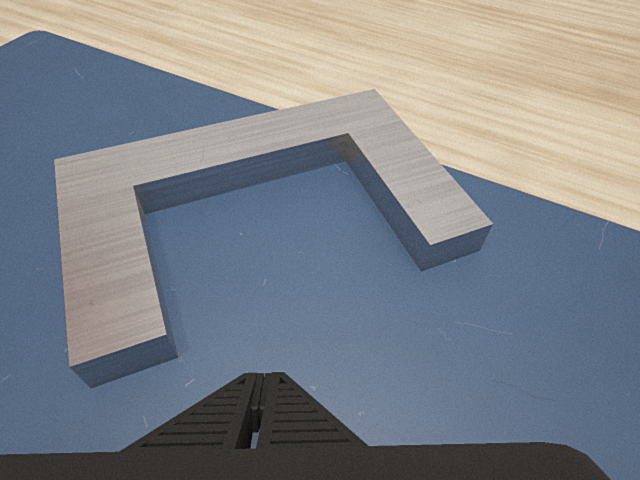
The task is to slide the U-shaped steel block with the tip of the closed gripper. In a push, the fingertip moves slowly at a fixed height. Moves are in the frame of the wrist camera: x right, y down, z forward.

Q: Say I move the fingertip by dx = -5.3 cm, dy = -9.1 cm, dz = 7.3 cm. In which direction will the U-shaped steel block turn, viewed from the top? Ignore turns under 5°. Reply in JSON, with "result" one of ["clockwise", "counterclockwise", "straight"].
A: {"result": "clockwise"}

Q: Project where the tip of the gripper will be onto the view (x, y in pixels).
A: (167, 130)

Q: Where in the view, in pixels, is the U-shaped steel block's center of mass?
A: (256, 186)
